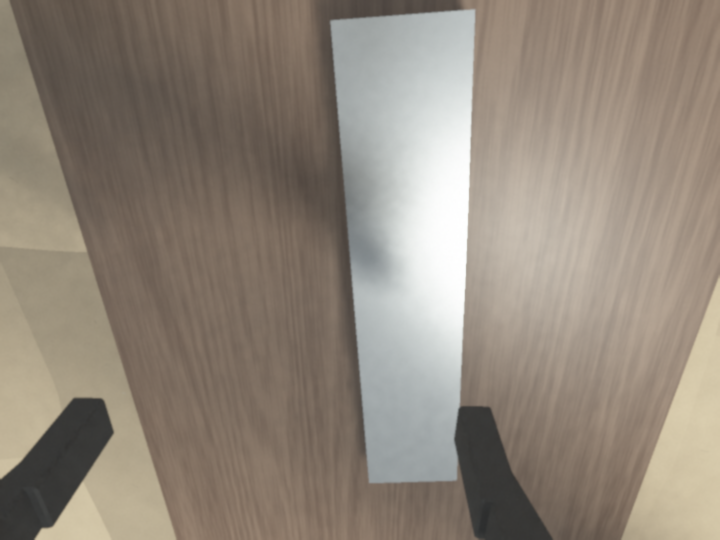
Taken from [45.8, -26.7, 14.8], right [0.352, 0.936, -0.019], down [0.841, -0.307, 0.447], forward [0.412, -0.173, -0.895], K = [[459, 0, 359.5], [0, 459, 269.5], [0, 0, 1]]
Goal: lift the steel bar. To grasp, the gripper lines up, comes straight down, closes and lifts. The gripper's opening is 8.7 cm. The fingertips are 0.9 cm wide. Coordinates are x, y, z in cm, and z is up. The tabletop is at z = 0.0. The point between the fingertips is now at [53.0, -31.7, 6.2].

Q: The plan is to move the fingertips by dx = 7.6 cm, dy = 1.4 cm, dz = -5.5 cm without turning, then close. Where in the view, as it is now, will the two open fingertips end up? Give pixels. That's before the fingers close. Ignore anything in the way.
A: [307, 439] and [513, 444]

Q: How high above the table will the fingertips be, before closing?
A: 0.7 cm

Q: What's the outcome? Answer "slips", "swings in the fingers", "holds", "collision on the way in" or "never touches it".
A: swings in the fingers
